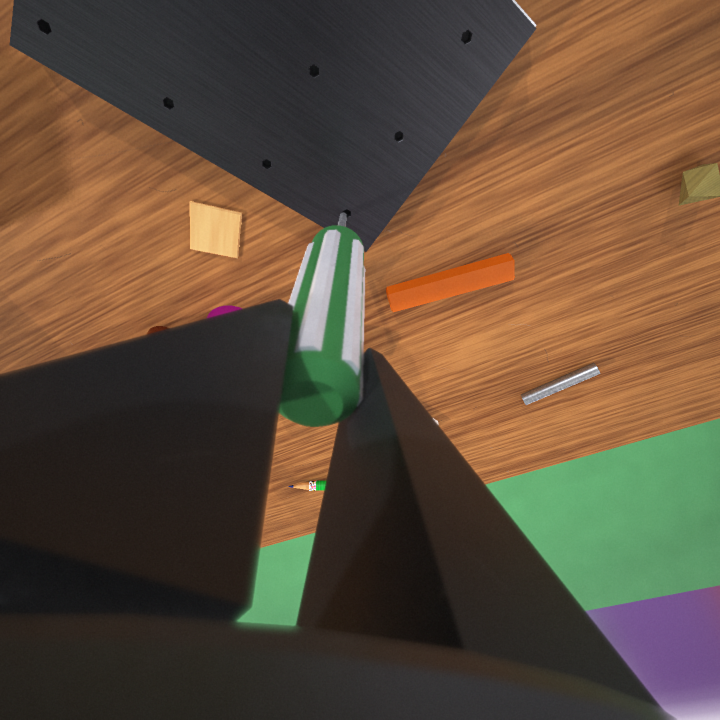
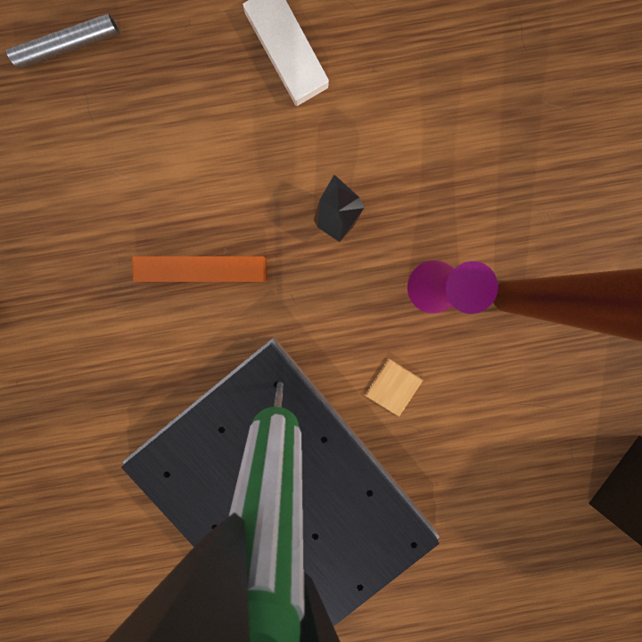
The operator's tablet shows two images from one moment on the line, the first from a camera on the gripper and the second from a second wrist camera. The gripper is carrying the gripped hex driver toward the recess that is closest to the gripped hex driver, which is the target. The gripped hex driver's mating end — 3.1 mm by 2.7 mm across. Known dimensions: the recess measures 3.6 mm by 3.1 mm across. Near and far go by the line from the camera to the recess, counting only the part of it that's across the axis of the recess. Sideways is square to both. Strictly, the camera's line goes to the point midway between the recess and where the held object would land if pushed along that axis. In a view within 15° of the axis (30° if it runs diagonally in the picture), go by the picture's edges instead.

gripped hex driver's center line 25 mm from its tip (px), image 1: (339, 237)
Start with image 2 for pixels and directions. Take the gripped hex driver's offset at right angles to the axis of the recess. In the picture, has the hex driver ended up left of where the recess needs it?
No
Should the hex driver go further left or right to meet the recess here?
left
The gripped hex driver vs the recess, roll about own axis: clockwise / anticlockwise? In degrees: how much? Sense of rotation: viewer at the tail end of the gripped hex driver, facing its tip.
Can't tell exactly from this view: probably between 16.0° clockwise and 16.0° anticlockwise. A closer look or another angle would help.
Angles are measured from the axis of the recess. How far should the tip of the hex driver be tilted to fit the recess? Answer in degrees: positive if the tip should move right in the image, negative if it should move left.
+5.8°
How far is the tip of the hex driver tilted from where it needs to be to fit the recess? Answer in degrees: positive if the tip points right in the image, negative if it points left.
-5.8°
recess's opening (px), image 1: (346, 213)
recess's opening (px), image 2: (277, 384)
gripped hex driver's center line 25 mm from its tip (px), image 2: (277, 410)
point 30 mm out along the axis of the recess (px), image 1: (350, 251)
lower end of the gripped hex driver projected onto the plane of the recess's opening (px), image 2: (280, 384)
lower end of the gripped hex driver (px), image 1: (343, 215)
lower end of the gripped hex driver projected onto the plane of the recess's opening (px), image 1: (343, 215)
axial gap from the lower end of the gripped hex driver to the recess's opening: 0.4 mm
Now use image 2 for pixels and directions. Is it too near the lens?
Yes
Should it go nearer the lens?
No
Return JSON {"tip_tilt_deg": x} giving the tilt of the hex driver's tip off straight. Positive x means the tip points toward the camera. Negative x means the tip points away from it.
{"tip_tilt_deg": 8.0}
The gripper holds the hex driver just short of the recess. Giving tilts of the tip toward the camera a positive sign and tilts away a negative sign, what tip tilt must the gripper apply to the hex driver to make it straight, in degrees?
-8.0°
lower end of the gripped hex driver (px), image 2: (280, 384)
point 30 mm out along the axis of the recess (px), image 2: (268, 405)
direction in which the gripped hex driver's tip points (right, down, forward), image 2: [-0.07, -0.24, 0.97]
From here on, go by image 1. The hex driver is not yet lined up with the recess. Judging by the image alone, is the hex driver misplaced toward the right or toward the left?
Toward the left
